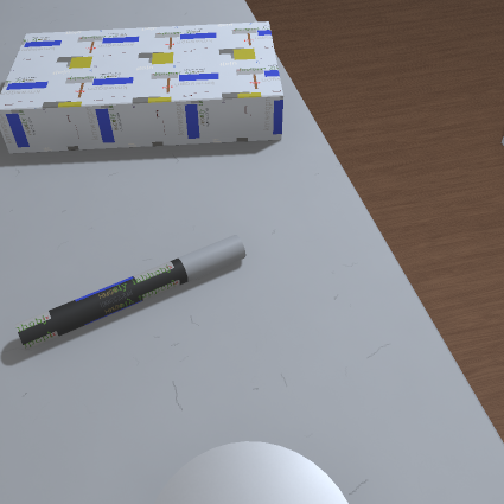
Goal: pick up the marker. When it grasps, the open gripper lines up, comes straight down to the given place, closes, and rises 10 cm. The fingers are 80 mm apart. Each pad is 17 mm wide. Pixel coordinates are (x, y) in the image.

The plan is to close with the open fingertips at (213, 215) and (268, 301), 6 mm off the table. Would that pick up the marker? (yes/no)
yes
